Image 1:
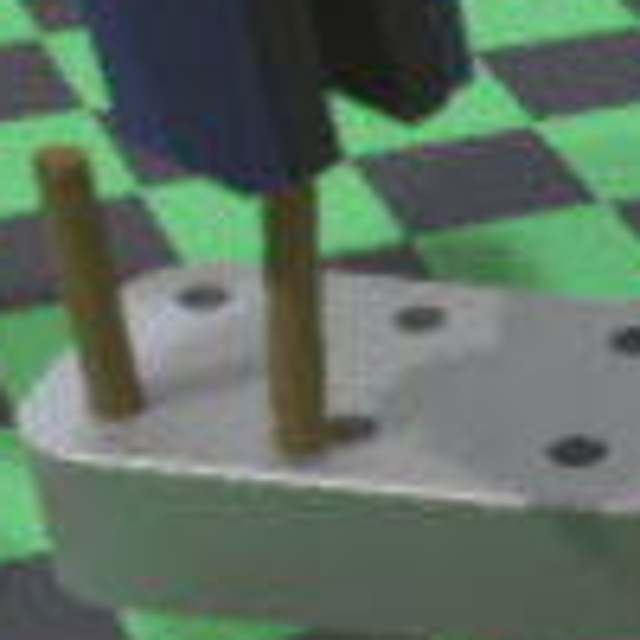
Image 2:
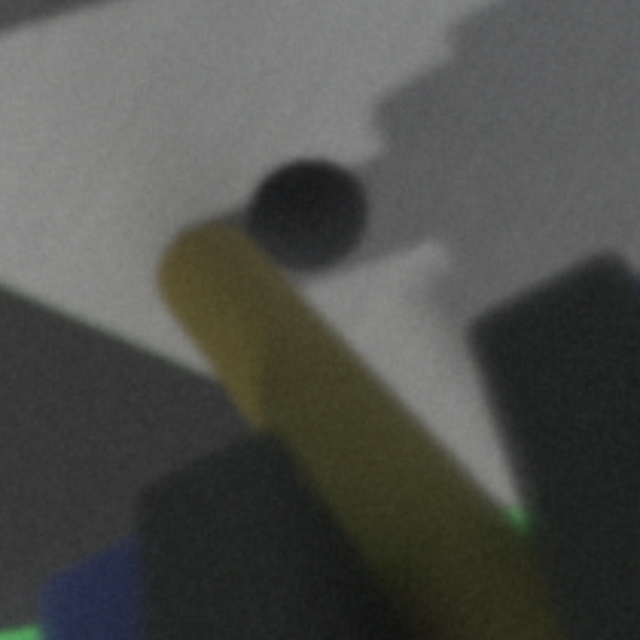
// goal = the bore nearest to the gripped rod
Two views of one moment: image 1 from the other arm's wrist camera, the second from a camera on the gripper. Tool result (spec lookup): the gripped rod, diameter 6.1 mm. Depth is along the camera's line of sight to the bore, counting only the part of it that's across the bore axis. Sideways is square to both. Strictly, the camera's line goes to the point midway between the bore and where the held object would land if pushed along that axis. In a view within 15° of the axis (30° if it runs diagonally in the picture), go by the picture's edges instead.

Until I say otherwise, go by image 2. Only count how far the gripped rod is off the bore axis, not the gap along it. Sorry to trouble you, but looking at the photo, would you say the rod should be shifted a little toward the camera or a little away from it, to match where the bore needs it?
toward

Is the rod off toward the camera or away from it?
away

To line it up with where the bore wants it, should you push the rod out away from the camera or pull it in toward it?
Pull in

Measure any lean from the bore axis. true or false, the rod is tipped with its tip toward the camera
false

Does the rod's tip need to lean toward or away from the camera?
It needs to lean toward the camera.

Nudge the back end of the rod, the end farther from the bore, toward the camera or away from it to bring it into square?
Away from it

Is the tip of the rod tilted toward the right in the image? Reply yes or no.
no

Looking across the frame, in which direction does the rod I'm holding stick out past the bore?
To the left.

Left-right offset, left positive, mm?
6.3 mm

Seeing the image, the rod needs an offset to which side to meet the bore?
The right
